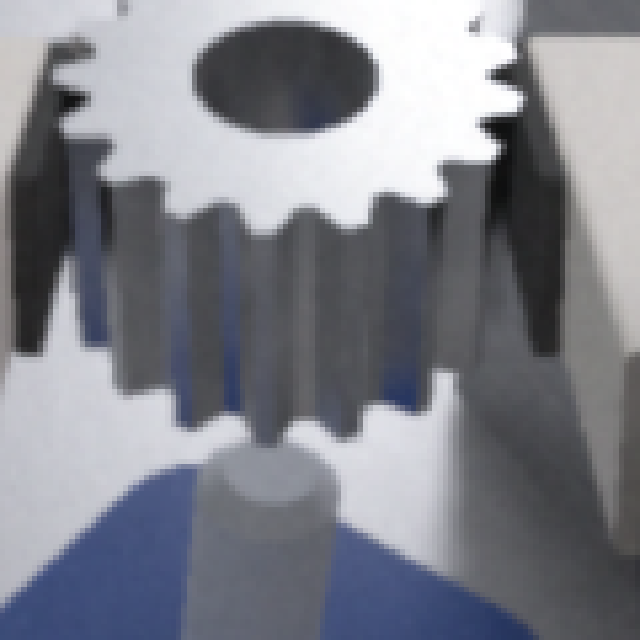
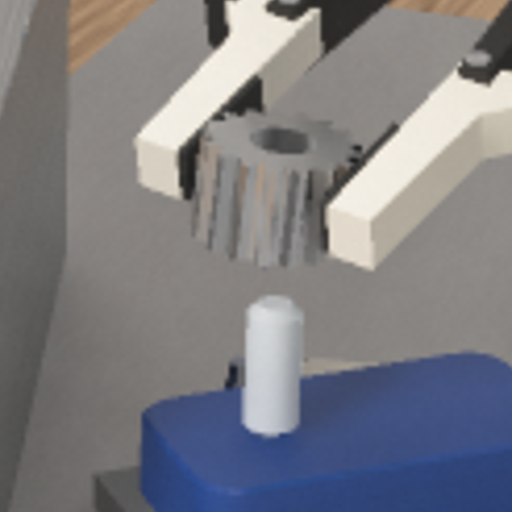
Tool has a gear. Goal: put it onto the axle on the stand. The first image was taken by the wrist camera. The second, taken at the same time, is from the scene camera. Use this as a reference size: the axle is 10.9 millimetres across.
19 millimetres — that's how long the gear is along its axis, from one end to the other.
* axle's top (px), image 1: (271, 470)
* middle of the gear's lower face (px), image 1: (286, 289)
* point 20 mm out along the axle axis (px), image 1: (295, 275)
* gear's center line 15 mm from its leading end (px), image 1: (286, 128)
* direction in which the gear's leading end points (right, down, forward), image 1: [0.00, 0.86, 0.51]
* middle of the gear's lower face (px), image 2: (270, 234)
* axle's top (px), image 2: (275, 303)
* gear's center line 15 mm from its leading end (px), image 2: (279, 162)
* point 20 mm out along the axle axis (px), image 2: (279, 207)
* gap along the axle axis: 15.6 mm
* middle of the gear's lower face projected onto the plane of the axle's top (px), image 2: (267, 308)
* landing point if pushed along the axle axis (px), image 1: (268, 437)

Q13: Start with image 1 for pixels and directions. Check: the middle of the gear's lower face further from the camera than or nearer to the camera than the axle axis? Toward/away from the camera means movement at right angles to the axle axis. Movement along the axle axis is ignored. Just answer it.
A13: further

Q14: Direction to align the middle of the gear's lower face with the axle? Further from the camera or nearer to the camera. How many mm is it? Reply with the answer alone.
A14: nearer, 3.3 mm

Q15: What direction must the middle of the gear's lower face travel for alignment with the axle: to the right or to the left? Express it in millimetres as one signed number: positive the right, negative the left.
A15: 0.5

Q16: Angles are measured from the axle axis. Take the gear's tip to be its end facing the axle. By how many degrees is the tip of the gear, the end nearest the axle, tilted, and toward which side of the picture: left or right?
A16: 5° to the right

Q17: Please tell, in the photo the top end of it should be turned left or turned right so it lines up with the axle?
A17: right

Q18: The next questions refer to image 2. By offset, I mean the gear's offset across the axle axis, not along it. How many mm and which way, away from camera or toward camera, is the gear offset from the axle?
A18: 3.0 mm toward the camera.

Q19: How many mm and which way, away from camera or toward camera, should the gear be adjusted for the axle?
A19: 3.0 mm away from the camera.
